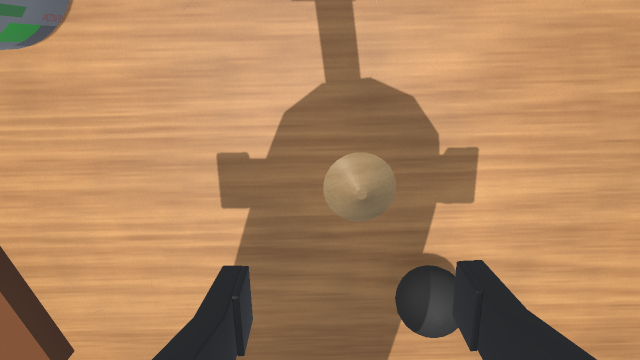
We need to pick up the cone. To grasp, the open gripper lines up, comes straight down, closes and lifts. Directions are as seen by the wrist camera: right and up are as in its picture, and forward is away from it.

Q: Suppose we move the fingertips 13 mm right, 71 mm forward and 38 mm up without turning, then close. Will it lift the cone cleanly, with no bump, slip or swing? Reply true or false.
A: false
